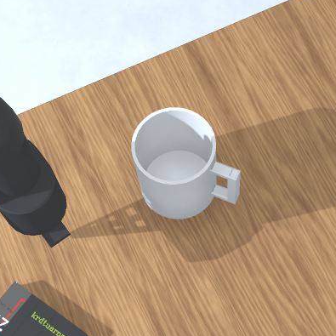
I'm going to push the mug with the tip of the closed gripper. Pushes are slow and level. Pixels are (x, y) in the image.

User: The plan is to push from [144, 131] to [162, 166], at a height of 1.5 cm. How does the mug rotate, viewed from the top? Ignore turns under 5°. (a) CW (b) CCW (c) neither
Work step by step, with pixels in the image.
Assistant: In the image, it goes mostly down.
The center of mass is at [181, 170]. Projected to the push's height, it's at [183, 180].
The push's line passes left of the center of mass.
Pushing down, left of the center of mass, turns it counterclockwise.
Answer: b
